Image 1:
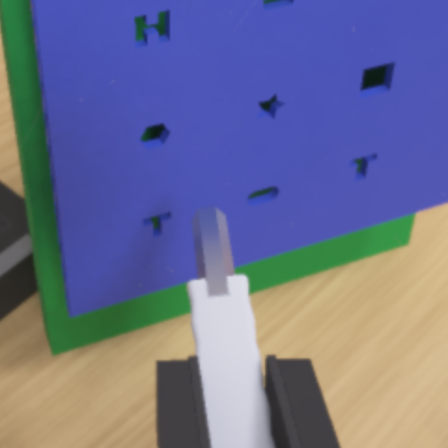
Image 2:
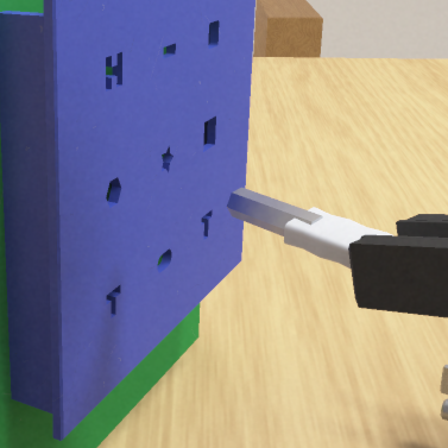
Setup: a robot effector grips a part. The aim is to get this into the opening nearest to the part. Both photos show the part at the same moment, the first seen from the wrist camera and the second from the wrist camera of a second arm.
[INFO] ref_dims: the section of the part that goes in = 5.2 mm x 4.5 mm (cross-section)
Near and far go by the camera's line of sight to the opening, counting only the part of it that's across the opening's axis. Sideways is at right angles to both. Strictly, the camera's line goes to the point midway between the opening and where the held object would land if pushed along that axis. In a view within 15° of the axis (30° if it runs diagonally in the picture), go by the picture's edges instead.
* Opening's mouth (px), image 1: (155, 136)
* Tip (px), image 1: (208, 216)
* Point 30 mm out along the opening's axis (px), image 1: (226, 258)
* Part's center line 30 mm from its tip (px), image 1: (233, 405)
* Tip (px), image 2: (236, 201)
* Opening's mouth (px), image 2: (113, 192)
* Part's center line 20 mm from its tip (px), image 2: (341, 240)
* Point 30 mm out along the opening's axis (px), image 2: (272, 222)
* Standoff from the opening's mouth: 23.6 mm
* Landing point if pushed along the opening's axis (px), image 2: (113, 179)
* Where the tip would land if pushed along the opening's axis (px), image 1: (153, 125)

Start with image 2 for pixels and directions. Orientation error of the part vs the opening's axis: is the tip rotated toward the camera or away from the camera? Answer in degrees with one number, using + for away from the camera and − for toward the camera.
+16

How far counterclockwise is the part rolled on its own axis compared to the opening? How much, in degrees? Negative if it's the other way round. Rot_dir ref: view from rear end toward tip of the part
+8

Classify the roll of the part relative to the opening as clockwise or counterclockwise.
Counterclockwise

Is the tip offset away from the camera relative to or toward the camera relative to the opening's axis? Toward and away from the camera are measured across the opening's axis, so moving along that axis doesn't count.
Toward
